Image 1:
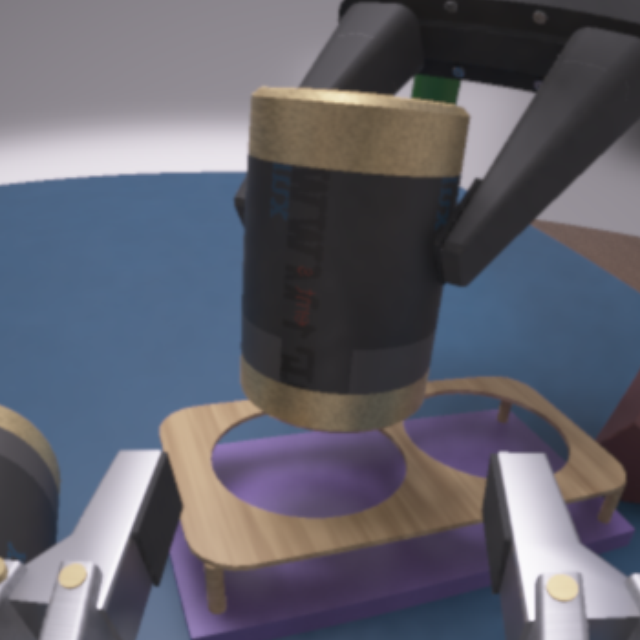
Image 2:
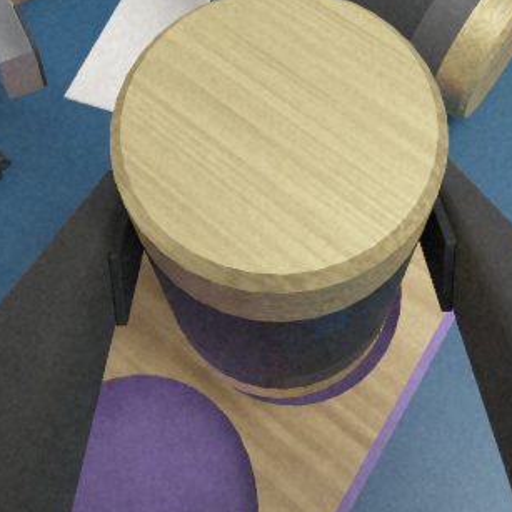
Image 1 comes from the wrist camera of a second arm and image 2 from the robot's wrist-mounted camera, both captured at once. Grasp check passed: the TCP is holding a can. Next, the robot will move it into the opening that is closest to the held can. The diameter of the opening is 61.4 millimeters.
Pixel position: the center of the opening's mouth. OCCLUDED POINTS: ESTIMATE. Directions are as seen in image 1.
(309, 455)
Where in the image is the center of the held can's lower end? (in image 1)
(332, 388)
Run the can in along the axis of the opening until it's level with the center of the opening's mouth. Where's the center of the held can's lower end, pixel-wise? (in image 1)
(327, 451)
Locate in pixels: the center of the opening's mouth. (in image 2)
(292, 281)
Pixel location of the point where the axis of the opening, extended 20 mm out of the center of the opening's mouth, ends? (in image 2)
(293, 258)
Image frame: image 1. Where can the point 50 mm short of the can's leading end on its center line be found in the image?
(348, 223)
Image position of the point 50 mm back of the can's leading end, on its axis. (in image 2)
(280, 198)
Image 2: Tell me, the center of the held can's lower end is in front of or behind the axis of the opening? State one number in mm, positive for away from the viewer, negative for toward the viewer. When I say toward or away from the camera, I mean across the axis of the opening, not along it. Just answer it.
-5.6
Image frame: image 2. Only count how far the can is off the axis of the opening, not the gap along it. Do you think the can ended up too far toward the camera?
Yes
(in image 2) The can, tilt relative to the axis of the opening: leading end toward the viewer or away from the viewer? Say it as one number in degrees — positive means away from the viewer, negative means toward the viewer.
0
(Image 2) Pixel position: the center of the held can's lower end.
(281, 277)
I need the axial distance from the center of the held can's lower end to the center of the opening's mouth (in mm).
22.4 mm
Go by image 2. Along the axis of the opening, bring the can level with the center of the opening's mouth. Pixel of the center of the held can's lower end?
(281, 302)
